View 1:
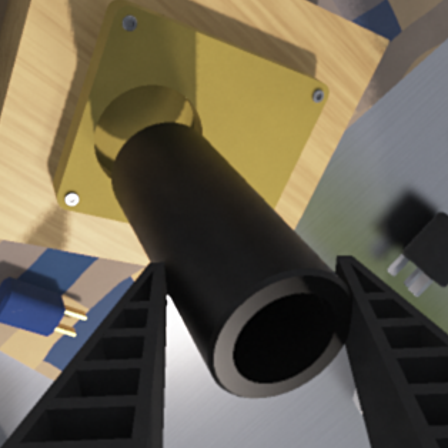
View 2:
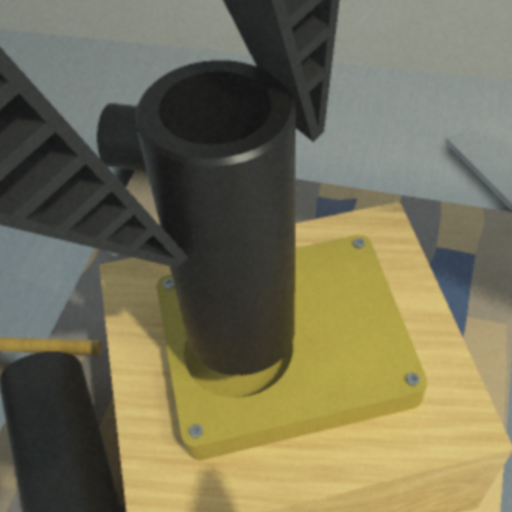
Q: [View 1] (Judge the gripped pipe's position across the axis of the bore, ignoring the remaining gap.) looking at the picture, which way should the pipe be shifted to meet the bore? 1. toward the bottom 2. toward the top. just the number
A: 2

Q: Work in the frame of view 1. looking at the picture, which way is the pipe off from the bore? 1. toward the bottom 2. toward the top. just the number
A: 1

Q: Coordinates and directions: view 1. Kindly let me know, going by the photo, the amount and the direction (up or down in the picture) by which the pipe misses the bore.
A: Down, 5.1 mm

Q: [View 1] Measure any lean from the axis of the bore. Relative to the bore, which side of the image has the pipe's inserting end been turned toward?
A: Left

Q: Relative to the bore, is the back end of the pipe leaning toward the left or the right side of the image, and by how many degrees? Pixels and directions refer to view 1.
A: Toward the right side, 2 degrees

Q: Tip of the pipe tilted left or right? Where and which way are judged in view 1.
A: Left
